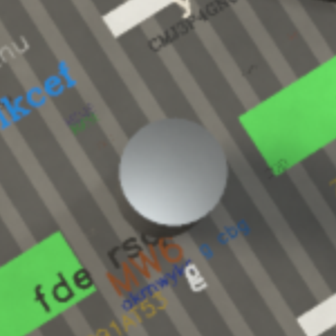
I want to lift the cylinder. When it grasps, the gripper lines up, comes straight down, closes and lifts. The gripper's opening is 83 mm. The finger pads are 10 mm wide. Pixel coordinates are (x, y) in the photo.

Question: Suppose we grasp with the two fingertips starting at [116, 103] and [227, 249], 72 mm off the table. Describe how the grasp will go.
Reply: It's held firmly, and lifts cleanly.
